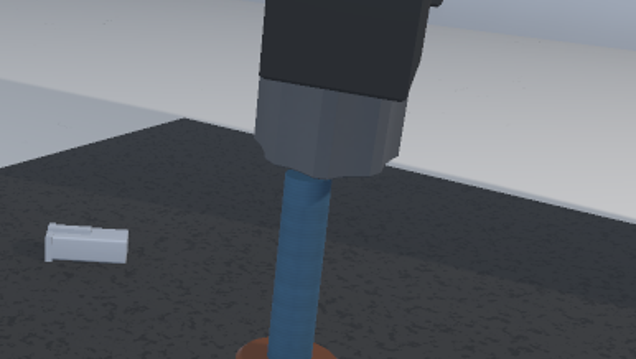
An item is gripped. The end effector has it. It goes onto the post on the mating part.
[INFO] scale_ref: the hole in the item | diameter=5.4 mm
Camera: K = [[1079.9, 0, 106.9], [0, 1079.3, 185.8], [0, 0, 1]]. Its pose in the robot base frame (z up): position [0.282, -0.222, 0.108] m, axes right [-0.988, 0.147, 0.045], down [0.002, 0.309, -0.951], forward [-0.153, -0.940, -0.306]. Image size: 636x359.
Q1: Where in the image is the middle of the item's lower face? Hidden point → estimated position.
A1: [325, 146]
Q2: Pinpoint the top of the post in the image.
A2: [308, 174]
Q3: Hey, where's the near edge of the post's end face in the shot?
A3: [307, 181]
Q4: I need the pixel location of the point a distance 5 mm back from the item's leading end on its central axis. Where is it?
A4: [330, 105]
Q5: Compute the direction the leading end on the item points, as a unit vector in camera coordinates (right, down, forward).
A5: [-0.01, 0.86, 0.51]
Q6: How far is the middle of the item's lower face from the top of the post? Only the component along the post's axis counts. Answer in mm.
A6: 2.8 mm
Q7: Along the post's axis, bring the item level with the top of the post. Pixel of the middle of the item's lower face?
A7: [322, 170]
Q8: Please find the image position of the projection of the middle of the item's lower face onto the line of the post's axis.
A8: [311, 150]
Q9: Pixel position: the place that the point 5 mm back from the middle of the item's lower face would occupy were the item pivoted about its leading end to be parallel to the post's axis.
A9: [330, 102]
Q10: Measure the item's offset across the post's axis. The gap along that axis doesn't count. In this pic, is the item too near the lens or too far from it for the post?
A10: Too far
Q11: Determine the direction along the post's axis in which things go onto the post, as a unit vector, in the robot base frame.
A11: [0.00, 0.00, -1.00]
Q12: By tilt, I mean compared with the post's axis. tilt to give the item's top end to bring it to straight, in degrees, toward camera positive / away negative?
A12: -12.8°
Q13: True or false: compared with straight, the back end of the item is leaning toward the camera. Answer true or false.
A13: true
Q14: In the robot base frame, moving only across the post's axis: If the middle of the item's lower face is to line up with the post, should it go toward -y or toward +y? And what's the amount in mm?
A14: +y, 1.5 mm
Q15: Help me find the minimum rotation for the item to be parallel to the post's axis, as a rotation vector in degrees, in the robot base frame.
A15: [12, -4, 0]
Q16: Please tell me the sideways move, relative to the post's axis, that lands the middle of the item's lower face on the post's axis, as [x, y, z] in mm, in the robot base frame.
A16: [2.1, 1.5, 0.0]
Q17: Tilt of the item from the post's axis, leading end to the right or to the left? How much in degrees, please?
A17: Left, 0.8 degrees
